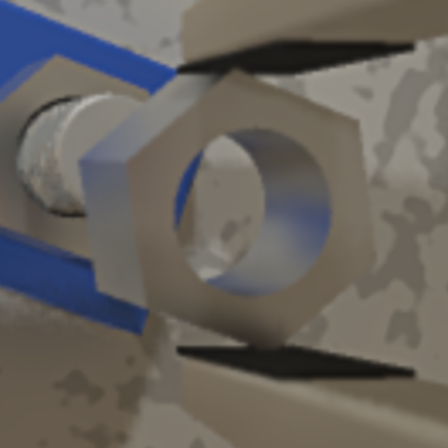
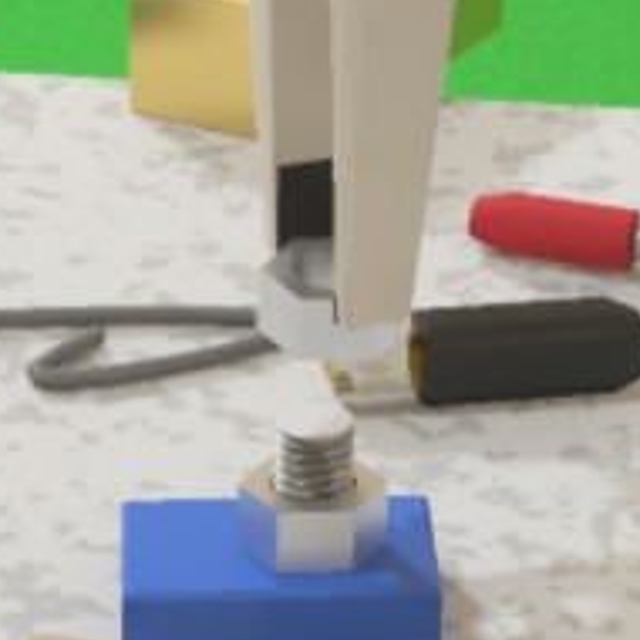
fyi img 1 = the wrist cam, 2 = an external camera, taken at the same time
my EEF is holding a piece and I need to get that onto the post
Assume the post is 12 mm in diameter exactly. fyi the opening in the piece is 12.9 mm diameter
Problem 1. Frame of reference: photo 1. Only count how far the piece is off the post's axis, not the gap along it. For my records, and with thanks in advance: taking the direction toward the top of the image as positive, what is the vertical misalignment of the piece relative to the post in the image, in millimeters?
-5.2 mm
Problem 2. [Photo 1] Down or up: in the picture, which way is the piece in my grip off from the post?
down
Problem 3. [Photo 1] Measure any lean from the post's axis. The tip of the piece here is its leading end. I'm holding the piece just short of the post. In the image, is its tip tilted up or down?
Up
